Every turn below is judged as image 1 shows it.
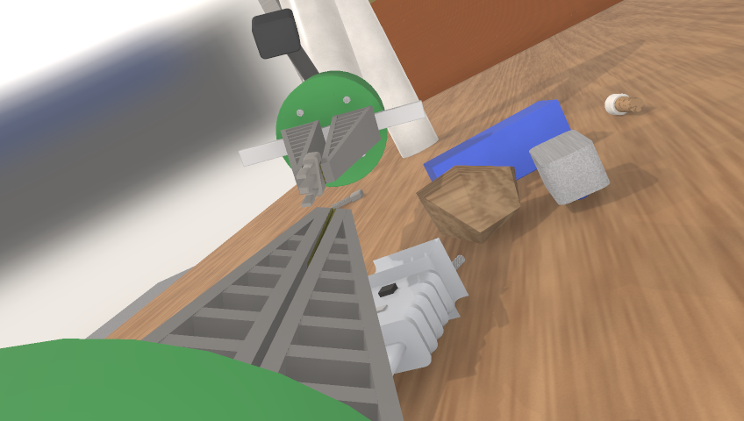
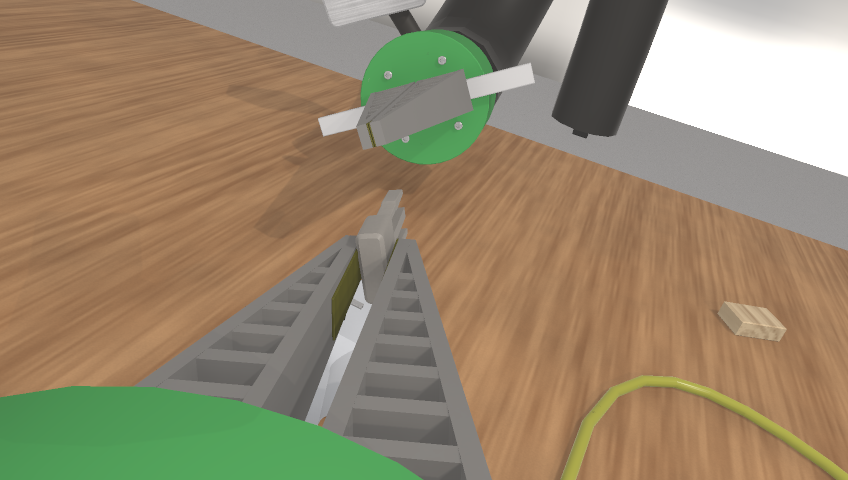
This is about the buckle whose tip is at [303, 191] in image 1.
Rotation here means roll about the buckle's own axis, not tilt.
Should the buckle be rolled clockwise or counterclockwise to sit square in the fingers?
counterclockwise
